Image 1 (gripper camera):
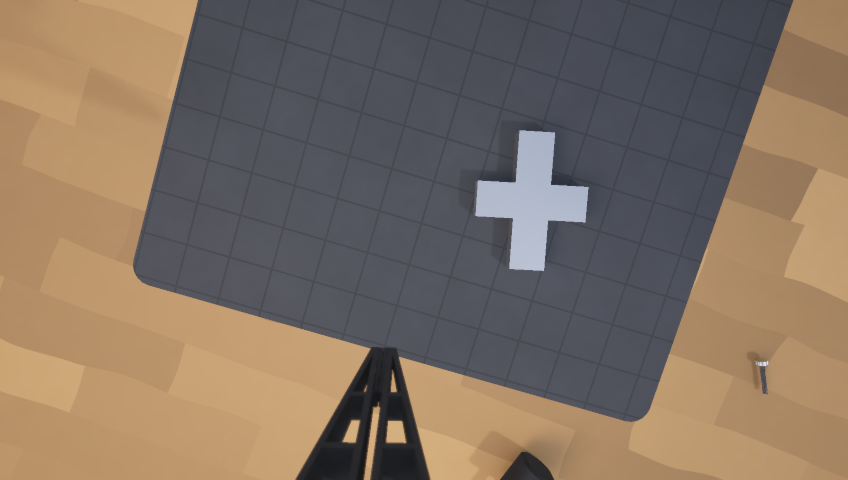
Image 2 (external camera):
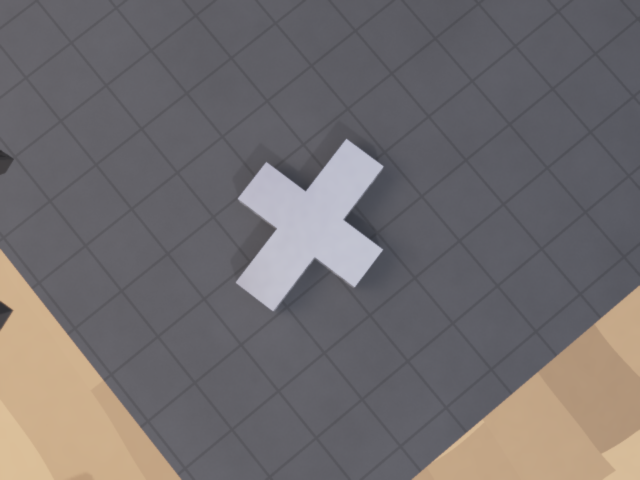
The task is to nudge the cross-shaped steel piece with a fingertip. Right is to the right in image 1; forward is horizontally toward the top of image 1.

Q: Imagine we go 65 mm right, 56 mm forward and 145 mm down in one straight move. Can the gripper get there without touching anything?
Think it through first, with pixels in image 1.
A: Path of the gripper's tip: (384, 354) to (499, 192)
Height above the table: 141 mm to -4 mm
After 151 mm, a finger hits the cross-shaped steel piece at (494, 206).
Answer: No
